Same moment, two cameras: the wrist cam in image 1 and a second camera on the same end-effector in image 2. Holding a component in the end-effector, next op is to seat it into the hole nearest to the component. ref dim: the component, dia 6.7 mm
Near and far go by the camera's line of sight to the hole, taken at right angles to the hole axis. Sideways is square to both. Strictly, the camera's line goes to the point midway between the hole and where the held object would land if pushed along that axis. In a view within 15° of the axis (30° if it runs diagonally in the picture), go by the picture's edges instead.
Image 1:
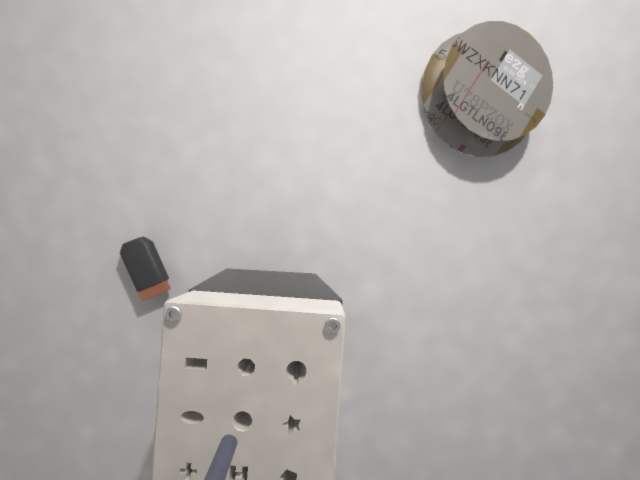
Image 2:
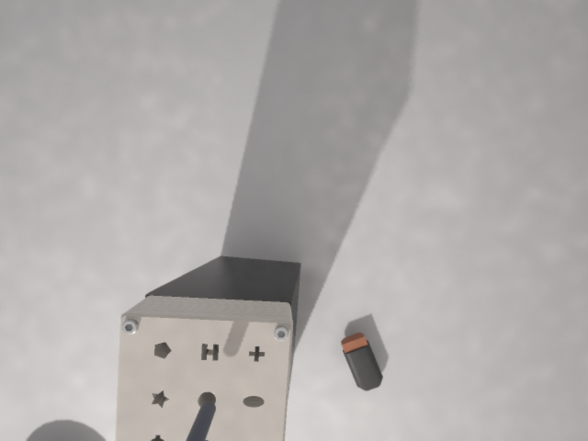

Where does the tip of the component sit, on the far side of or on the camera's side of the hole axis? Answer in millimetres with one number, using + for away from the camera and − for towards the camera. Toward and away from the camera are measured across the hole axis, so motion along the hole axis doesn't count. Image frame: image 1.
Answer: 3.9
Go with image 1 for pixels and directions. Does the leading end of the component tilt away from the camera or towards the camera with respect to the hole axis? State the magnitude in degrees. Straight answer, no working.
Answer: 1 deg towards
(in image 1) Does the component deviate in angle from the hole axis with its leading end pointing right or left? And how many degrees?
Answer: 2 deg left
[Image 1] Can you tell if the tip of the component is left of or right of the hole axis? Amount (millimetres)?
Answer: 1.4 mm left
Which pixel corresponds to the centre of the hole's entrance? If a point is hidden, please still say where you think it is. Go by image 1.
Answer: (242, 421)
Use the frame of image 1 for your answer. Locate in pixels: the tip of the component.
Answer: (229, 442)
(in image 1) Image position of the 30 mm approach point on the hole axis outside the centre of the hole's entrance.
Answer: (219, 473)
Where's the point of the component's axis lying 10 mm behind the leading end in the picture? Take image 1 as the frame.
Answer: (221, 461)
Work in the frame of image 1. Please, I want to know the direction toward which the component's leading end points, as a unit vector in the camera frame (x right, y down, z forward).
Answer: [-0.03, -0.02, 1.00]
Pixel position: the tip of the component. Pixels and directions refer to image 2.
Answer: (208, 408)
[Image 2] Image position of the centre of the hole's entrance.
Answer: (207, 400)
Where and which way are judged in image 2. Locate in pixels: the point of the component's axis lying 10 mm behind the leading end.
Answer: (201, 425)
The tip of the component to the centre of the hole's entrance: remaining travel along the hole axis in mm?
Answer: 9.8 mm
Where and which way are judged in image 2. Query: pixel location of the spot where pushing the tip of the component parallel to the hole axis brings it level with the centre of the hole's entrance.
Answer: (213, 394)
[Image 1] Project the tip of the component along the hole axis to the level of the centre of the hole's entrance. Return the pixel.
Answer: (235, 428)
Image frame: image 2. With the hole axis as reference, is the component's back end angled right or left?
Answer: Left
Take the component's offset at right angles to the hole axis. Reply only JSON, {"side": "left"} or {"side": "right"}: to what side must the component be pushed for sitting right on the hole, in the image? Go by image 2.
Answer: {"side": "left"}
